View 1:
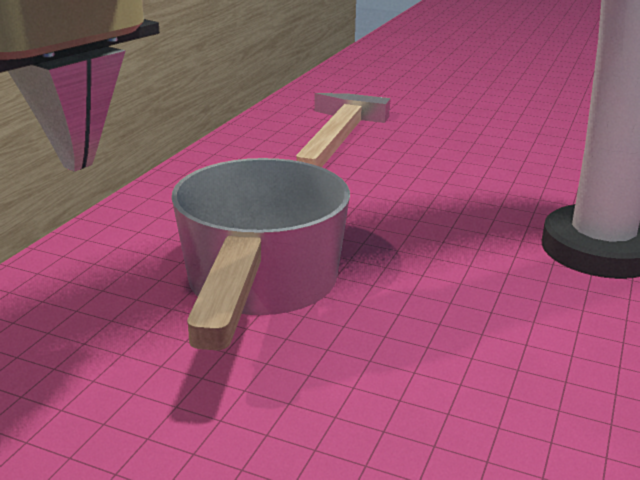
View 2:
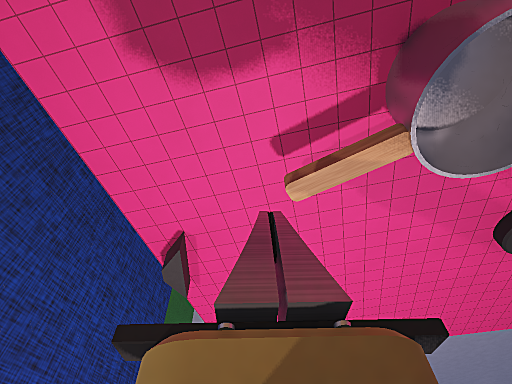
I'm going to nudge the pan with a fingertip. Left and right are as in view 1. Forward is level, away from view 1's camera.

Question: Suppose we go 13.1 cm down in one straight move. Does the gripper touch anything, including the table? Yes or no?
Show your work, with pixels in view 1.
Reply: Path of the gripper's tip: (78, 167) to (108, 384)
Height above the table: 14.4 cm to 1.3 cm
Nothing is in the way.
Answer: No
